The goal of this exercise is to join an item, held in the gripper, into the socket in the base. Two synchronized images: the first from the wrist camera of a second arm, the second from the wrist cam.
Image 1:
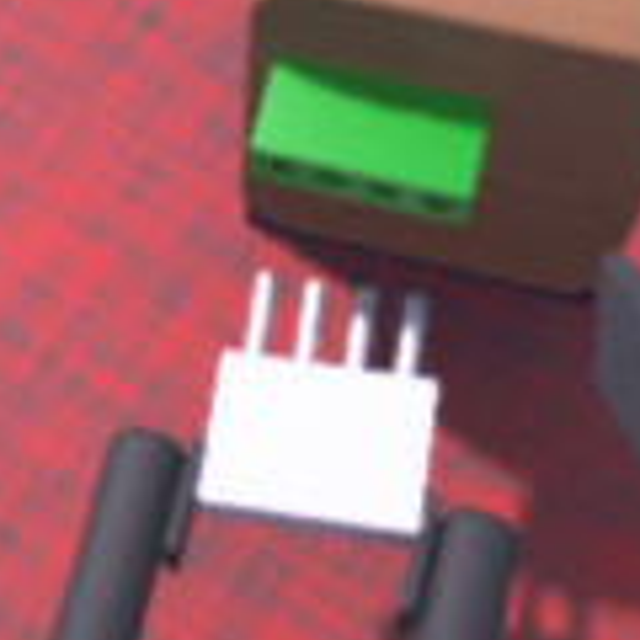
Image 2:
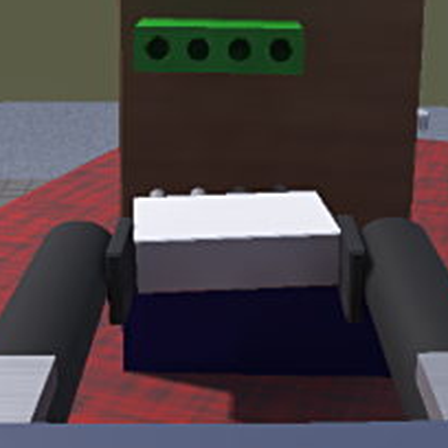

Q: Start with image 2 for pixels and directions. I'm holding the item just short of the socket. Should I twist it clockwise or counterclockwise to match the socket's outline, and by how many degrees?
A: Clockwise, 2 degrees.
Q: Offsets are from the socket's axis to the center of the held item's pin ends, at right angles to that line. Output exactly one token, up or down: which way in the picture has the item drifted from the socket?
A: down
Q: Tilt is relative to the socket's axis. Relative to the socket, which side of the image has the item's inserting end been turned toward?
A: Left
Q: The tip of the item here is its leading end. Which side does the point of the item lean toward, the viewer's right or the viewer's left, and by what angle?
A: The viewer's left, 6°
